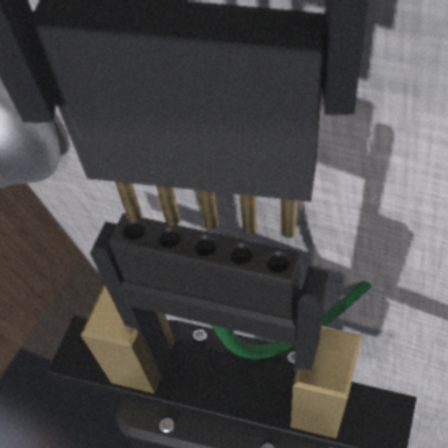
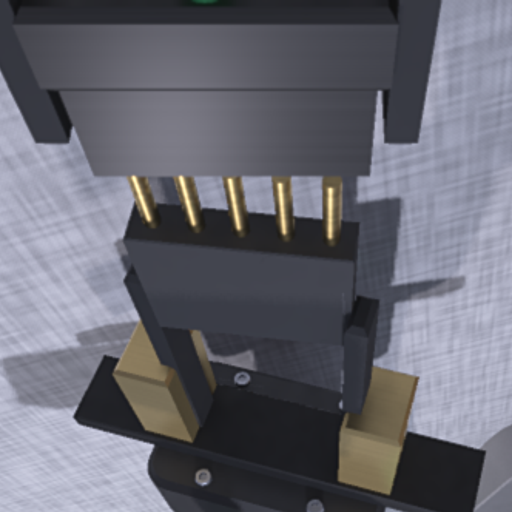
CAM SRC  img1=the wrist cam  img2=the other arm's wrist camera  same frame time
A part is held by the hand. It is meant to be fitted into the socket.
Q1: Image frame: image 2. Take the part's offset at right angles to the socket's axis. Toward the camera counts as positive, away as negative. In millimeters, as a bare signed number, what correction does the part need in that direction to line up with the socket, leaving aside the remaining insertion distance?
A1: 2.4
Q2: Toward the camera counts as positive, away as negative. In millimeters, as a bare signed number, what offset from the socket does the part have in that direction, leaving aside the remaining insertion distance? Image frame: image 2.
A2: -2.4
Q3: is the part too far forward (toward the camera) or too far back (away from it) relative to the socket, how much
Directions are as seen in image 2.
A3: too far back, 2.4 mm
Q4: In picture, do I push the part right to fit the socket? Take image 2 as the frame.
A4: Yes
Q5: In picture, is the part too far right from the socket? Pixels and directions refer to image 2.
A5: No
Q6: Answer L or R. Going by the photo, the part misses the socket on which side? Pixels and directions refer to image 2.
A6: L
